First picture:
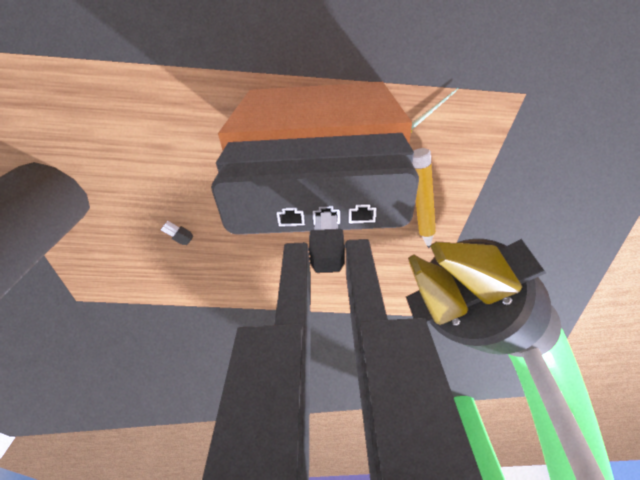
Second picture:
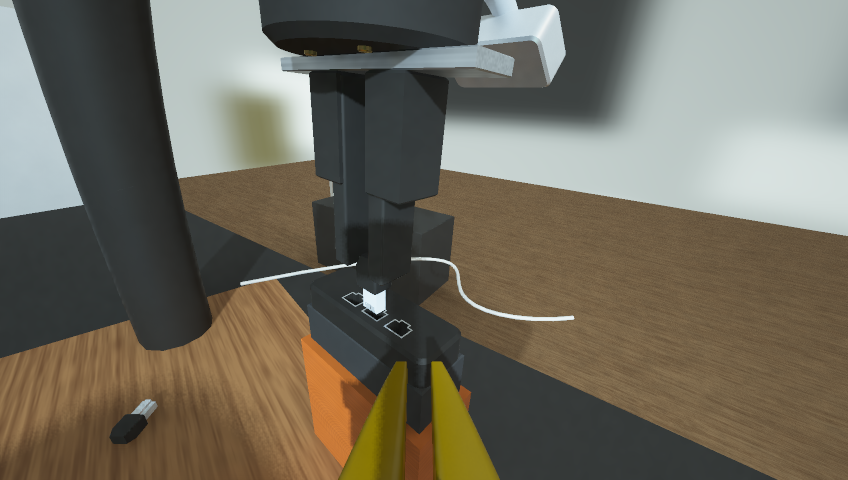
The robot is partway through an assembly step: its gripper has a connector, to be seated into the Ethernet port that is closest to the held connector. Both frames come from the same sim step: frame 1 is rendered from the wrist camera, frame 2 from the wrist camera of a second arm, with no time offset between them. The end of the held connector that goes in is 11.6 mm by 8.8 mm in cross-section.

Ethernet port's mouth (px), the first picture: (326, 217)
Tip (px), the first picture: (326, 220)
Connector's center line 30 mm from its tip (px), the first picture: (327, 259)
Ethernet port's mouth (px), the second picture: (374, 312)
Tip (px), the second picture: (374, 307)
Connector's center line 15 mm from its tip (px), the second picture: (374, 285)
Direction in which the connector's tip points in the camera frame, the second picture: [-0.04, 0.91, 0.41]
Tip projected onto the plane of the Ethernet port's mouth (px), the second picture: (374, 312)
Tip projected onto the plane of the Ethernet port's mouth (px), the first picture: (326, 217)
